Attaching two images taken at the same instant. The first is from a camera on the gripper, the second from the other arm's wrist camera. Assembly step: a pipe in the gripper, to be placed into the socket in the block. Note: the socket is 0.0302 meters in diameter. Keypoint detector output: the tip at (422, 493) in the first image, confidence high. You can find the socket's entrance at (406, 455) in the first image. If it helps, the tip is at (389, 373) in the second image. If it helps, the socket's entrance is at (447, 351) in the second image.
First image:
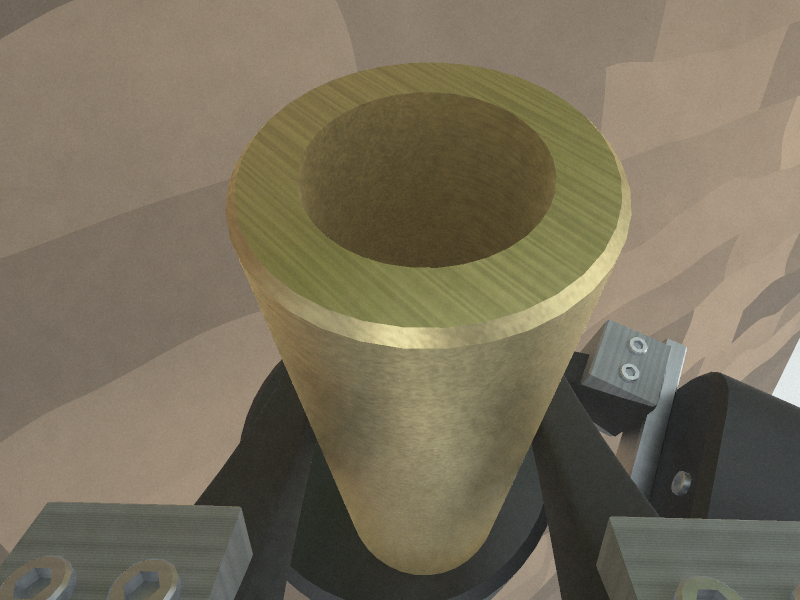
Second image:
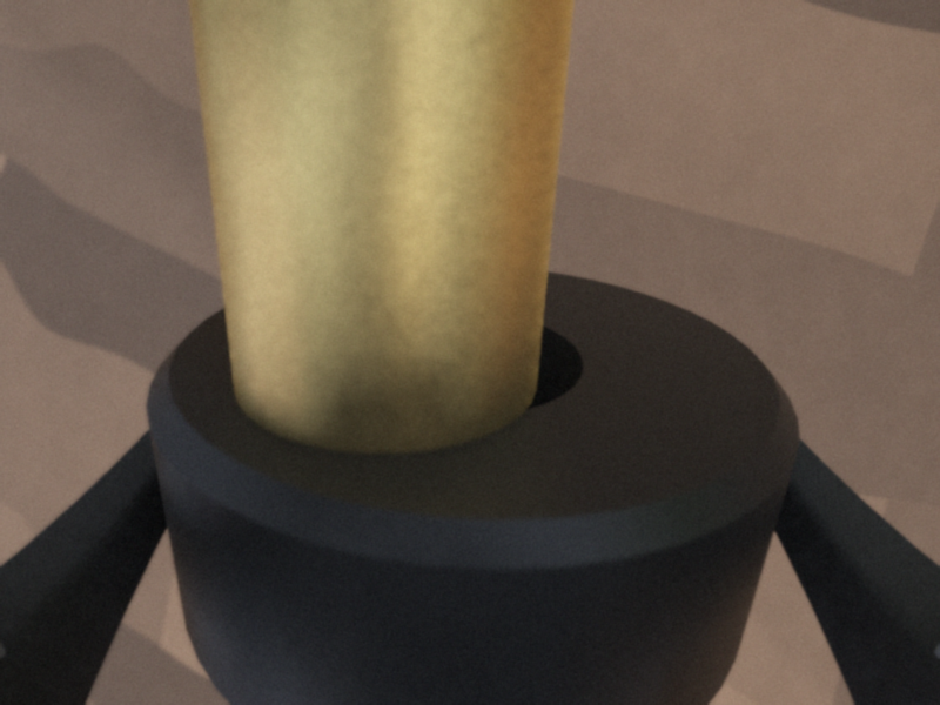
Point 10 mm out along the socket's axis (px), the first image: (405, 438)
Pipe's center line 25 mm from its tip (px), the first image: (422, 450)
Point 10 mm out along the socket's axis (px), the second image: (450, 264)
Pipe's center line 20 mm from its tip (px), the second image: (388, 170)
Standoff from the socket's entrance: 0.0 cm
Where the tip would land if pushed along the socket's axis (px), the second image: (389, 374)
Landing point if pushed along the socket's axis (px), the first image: (422, 493)
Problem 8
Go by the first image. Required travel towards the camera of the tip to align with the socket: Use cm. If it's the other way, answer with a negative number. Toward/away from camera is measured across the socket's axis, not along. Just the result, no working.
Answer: -0.8
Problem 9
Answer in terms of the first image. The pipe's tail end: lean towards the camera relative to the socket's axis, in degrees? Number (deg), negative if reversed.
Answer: 0
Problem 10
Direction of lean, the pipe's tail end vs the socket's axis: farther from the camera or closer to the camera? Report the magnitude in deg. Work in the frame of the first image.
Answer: 0°
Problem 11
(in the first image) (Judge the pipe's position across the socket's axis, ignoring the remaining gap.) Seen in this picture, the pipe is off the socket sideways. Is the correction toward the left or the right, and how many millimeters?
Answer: Toward the left, 3 mm
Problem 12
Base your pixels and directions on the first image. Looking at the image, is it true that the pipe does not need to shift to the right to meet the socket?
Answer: Yes
